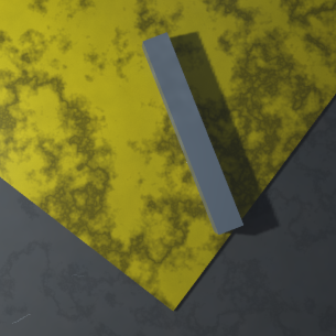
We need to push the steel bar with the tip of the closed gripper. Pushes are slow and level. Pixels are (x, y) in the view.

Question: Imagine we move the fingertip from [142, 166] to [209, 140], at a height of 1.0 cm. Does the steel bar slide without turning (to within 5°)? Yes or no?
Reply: No
